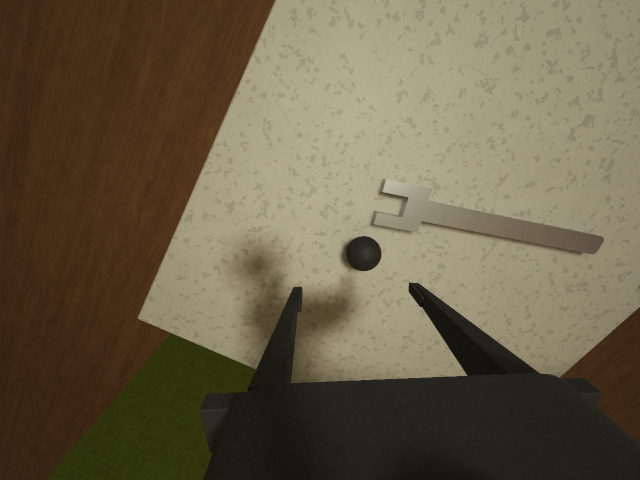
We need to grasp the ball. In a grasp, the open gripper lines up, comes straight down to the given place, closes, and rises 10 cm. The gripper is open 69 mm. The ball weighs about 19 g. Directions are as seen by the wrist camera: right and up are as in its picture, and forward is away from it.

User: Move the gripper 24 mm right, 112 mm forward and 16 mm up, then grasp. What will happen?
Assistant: It's held firmly, and lifts cleanly.

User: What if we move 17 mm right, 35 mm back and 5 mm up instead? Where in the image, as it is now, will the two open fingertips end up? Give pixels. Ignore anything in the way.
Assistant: [331, 295] and [468, 290]

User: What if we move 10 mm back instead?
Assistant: [301, 294] and [414, 289]
